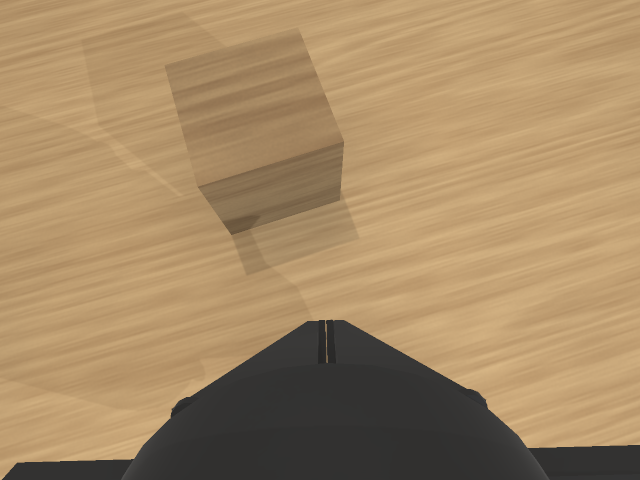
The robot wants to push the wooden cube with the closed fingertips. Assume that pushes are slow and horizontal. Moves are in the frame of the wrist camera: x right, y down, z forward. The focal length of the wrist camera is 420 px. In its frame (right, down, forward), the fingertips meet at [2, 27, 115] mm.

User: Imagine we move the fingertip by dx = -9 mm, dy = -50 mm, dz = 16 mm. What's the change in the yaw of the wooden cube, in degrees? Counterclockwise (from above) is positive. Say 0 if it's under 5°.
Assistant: 16
